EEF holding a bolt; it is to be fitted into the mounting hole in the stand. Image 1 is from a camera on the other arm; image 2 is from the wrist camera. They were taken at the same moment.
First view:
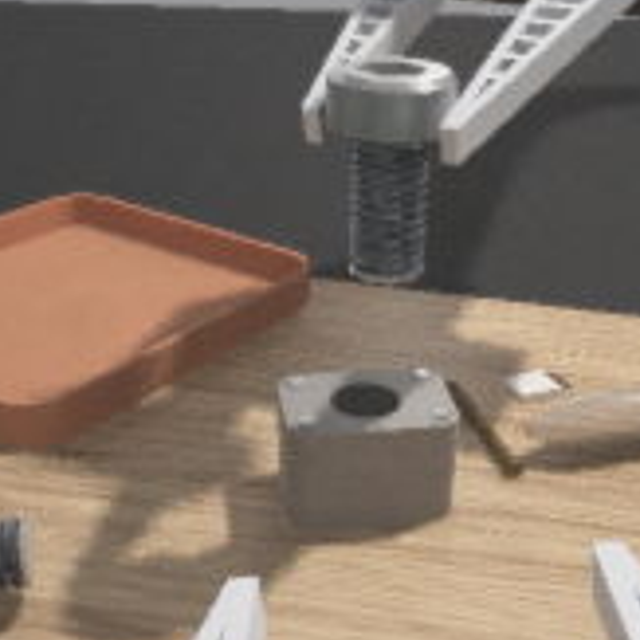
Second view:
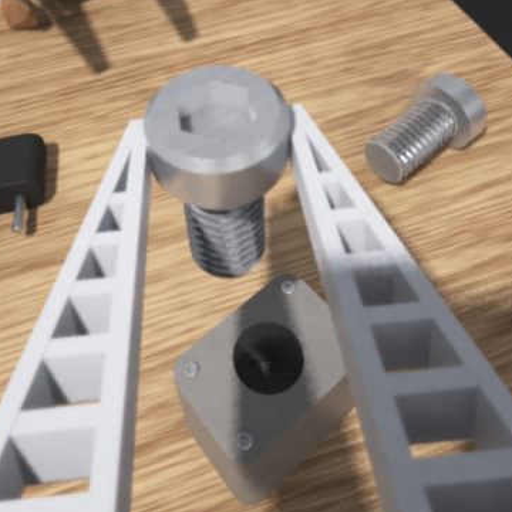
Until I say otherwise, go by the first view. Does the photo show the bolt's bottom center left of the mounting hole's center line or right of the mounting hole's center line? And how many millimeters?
4 mm right

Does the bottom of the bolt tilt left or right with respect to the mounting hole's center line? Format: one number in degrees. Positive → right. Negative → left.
1

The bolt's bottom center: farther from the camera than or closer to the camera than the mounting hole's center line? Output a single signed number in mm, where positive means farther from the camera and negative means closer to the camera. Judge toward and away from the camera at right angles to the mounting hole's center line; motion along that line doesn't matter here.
-11

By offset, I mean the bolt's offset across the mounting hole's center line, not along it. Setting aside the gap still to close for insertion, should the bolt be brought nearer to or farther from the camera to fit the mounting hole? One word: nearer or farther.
farther
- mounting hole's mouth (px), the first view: (365, 400)
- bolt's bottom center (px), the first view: (386, 270)
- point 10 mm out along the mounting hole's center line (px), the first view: (366, 369)
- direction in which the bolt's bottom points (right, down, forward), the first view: [-0.05, 0.87, 0.49]
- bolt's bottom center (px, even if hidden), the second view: (228, 245)
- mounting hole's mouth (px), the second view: (268, 356)
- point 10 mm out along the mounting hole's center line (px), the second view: (267, 340)
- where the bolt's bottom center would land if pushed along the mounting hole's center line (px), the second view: (238, 331)
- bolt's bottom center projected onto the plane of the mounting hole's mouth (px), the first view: (379, 419)

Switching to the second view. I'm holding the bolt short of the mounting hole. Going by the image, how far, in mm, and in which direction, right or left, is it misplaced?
8 mm, left
